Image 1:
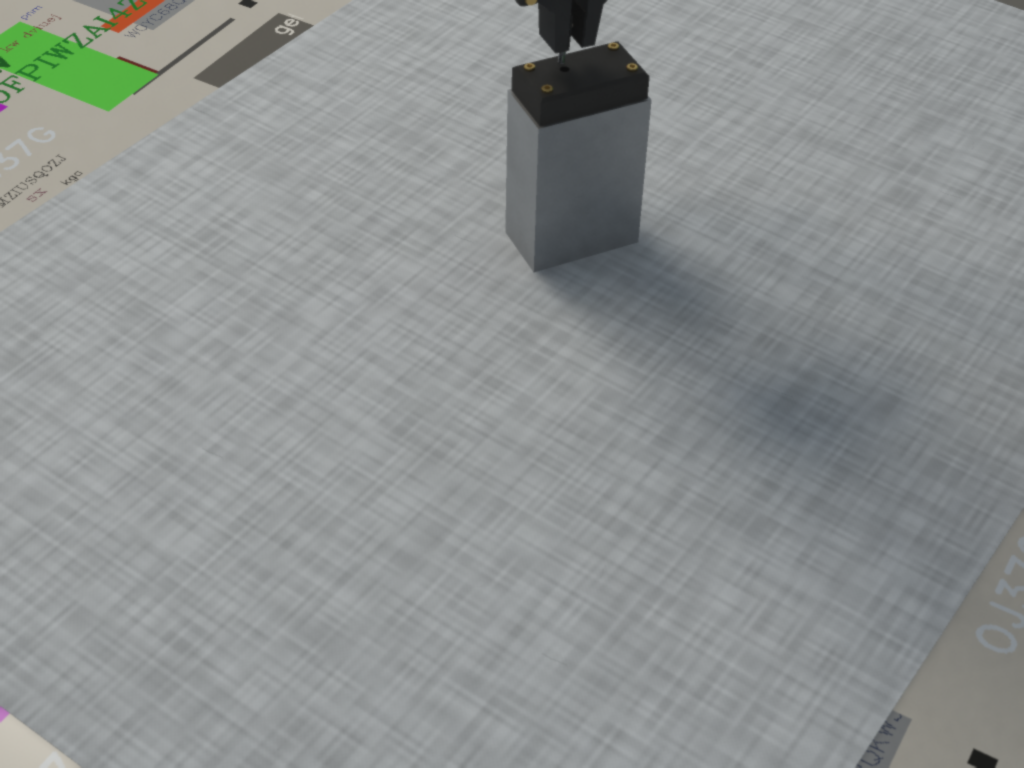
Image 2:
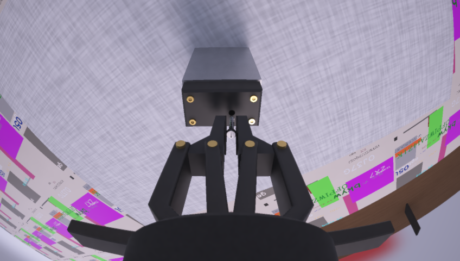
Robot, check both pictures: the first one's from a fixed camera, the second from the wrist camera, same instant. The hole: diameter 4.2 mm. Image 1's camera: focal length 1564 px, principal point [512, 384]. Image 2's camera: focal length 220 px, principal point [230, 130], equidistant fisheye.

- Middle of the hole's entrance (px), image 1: [564, 69]
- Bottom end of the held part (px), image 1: [561, 62]
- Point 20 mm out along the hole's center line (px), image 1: [566, 27]
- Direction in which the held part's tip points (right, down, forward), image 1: [-0.10, 0.68, 0.73]
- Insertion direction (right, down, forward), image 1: [-0.02, 0.71, 0.71]
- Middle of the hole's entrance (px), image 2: [231, 112]
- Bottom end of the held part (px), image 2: [231, 118]
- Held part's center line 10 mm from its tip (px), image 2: [231, 126]
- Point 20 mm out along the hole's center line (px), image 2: [233, 132]
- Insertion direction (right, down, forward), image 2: [-0.03, -0.61, 0.79]
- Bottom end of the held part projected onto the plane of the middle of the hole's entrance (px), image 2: [231, 117]
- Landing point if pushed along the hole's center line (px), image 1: [560, 64]
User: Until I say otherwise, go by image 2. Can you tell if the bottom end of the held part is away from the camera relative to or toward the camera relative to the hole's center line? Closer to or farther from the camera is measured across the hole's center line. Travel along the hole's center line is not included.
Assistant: Away
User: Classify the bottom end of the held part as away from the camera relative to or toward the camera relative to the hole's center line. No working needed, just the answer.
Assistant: Away
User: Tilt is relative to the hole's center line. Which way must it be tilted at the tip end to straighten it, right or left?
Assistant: left
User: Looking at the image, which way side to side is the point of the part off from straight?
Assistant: Right
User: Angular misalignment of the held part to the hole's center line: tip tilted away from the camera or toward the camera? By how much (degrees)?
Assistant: Away, 4°
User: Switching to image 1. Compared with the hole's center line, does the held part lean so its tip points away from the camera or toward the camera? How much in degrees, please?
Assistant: Hard to tell from this view: probably between 28° toward and 9° away. I'd look again from closer, or from another side.
